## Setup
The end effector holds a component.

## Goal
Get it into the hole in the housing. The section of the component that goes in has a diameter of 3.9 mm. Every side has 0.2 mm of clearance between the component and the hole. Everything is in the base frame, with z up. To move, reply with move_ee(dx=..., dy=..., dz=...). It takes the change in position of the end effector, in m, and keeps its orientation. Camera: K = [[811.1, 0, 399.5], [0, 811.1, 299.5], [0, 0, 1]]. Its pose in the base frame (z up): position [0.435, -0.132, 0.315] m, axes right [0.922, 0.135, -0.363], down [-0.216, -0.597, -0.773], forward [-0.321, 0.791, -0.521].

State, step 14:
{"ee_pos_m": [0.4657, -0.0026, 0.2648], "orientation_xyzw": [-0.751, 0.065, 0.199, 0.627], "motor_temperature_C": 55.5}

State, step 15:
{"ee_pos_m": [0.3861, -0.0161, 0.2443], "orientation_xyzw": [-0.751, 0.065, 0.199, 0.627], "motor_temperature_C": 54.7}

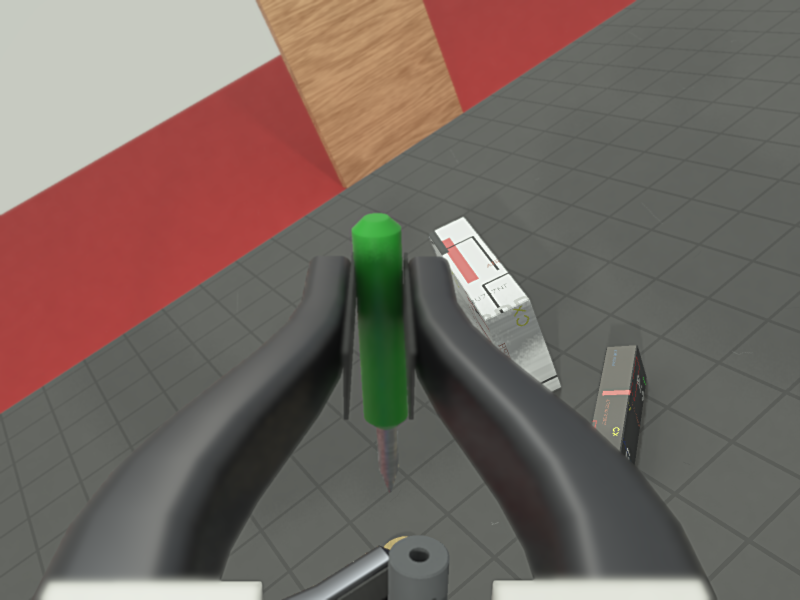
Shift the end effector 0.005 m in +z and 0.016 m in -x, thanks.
move_ee(dx=-0.0160, dy=0.0000, dz=0.0050)
